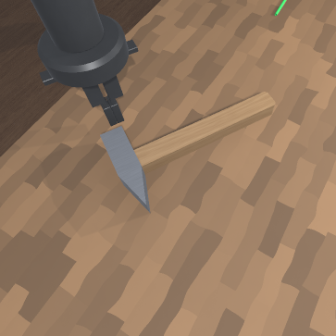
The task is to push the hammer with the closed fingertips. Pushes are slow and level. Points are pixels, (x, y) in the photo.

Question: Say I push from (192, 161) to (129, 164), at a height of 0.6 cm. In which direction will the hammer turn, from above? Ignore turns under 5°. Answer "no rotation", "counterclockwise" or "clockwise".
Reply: counterclockwise
